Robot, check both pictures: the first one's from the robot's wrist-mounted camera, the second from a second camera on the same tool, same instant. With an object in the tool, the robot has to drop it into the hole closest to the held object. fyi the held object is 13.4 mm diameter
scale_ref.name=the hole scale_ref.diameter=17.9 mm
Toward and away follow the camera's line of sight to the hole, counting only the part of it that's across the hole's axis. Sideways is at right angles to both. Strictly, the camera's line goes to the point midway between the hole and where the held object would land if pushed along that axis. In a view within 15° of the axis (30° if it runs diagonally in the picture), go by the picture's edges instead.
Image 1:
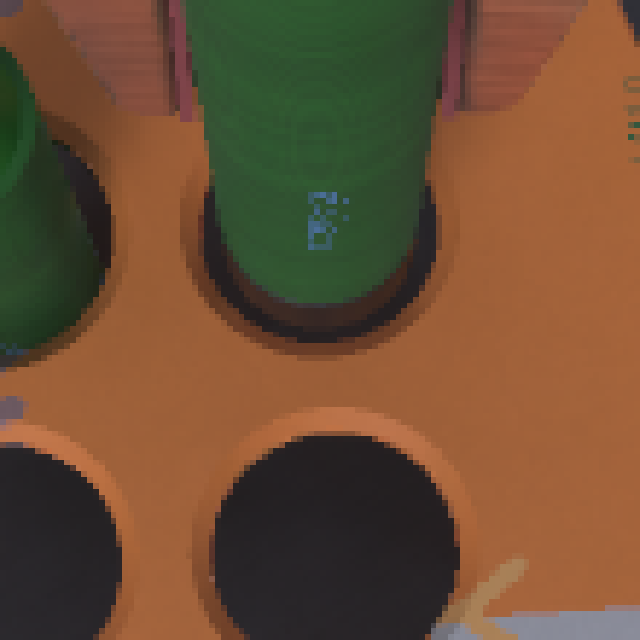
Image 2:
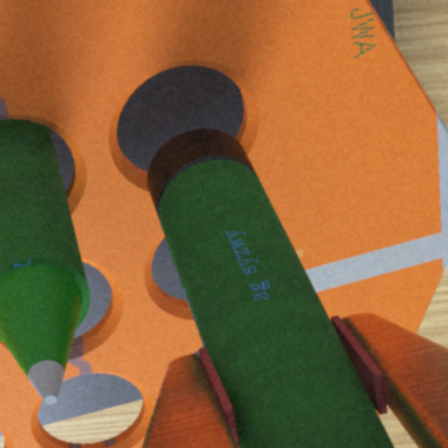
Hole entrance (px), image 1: [319, 220]
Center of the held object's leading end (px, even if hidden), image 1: [319, 238]
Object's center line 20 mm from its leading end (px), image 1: [318, 158]
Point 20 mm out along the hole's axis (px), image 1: [318, 141]
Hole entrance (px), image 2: [184, 130]
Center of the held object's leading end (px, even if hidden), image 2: [195, 169]
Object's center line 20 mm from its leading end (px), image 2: [233, 257]
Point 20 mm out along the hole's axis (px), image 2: [219, 212]
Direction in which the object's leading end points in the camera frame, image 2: [-0.08, -0.63, 0.77]
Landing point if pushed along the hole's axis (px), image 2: [186, 148]
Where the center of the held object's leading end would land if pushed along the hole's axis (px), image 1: [319, 257]
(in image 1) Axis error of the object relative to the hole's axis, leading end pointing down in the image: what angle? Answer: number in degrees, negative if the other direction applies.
0
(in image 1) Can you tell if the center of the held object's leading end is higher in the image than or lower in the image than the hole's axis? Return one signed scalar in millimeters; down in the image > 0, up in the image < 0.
2.8
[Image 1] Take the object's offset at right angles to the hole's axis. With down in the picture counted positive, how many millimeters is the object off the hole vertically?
2.8 mm
